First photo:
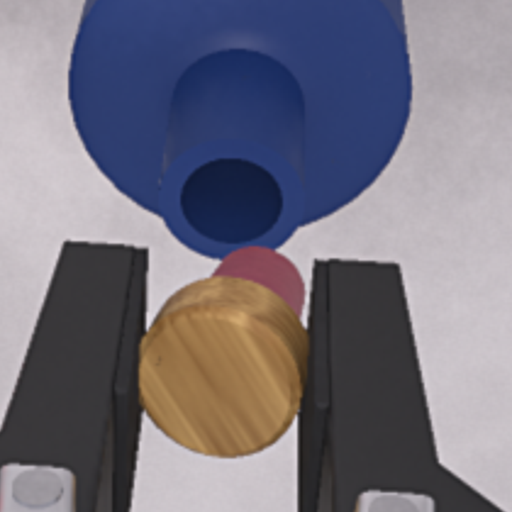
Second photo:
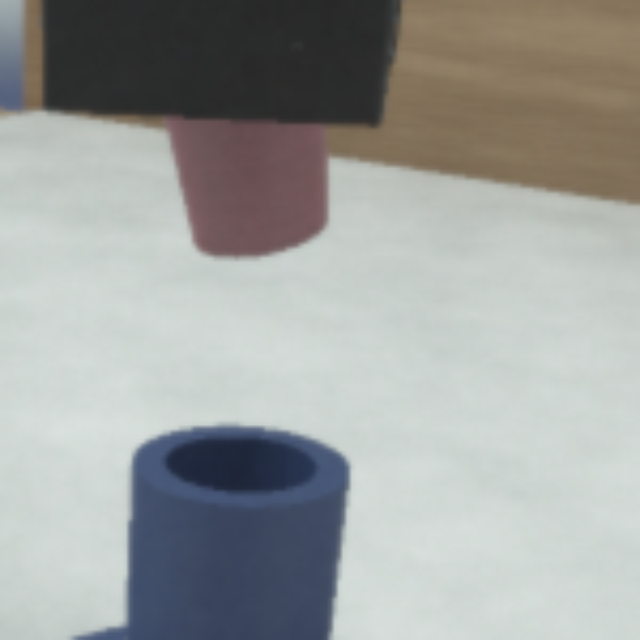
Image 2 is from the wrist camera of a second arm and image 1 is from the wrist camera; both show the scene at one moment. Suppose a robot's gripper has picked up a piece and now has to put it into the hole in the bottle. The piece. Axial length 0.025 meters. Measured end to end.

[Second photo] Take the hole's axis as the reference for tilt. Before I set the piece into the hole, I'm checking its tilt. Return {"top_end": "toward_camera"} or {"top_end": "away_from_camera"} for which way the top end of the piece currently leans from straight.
{"top_end": "toward_camera"}

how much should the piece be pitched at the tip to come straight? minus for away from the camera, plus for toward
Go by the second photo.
+10°

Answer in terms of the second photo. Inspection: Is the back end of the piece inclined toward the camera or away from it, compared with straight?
The back end is inclined 10° toward the camera.

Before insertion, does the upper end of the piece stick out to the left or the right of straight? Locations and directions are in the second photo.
left

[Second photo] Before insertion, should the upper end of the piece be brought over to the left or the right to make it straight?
right

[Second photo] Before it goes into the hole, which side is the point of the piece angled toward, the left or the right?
It's angled toward the right.

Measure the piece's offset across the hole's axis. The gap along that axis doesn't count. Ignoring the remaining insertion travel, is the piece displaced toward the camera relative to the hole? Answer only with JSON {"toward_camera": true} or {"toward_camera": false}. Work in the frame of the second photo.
{"toward_camera": false}

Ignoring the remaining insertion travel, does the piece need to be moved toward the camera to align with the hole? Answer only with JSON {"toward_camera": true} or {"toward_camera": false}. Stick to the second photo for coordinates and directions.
{"toward_camera": true}

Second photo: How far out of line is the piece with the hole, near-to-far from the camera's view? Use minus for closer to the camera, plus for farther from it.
+4 mm
